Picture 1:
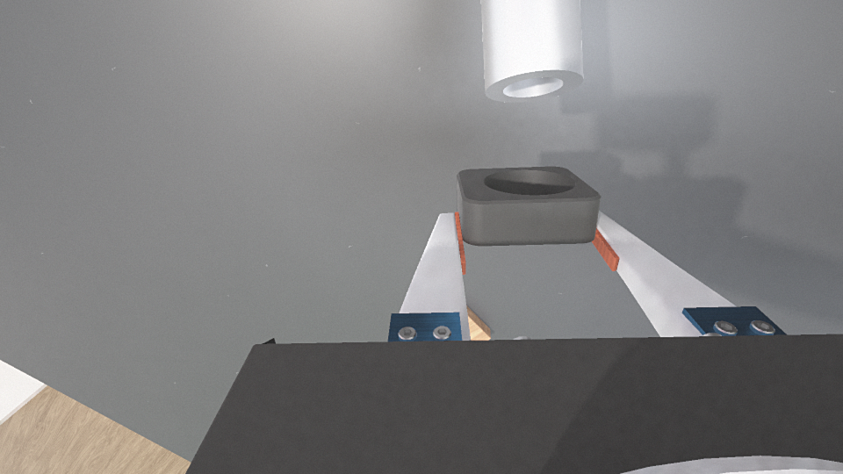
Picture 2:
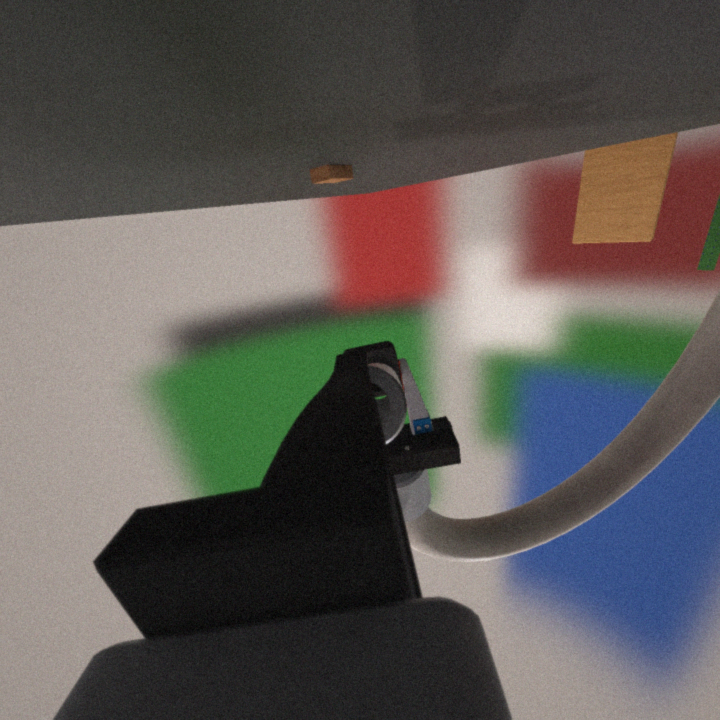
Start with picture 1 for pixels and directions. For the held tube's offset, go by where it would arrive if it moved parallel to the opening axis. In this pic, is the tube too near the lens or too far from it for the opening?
Too far
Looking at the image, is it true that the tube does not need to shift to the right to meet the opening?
No
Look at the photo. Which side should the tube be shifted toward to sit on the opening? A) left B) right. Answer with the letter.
B
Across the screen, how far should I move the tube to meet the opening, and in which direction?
0.7 mm to the right
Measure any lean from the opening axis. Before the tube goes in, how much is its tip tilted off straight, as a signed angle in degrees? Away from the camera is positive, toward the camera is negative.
-20.6°
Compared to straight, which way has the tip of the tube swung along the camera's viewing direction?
Toward the camera
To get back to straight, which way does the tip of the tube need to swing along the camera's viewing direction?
Away from the camera
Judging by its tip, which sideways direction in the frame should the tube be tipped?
Left
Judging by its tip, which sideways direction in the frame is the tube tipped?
Right
